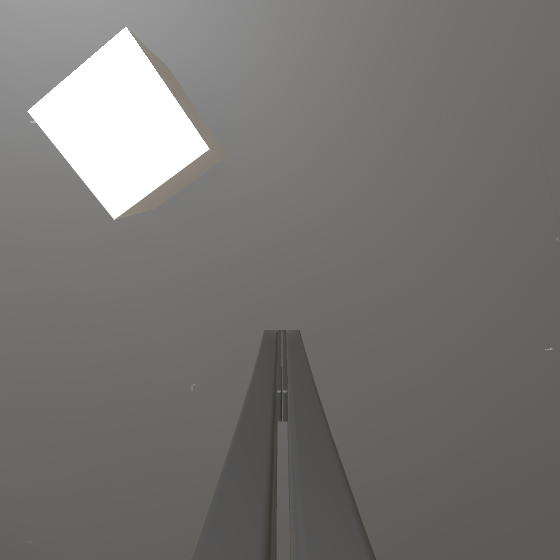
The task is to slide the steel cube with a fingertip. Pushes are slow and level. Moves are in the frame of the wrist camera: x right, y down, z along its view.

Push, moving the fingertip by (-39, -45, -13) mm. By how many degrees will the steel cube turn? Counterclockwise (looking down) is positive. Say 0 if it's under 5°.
-37

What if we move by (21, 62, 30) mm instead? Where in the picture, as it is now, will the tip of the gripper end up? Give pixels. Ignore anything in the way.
(336, 491)

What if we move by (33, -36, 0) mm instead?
(397, 217)
